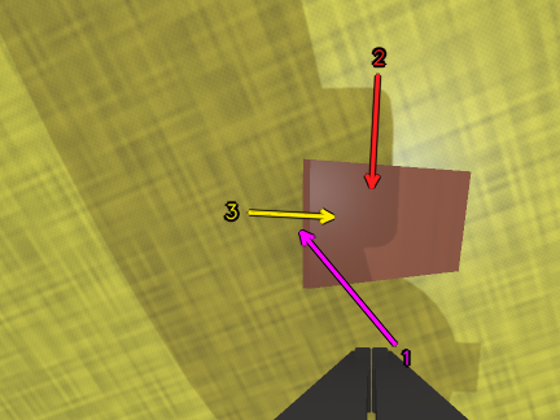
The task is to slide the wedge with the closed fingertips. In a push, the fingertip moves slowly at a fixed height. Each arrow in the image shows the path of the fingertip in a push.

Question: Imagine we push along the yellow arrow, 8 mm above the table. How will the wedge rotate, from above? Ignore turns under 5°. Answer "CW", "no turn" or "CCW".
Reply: no turn

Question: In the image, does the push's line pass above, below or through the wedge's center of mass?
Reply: Through it

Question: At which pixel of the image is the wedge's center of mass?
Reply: [371, 221]

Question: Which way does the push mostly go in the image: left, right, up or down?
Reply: right
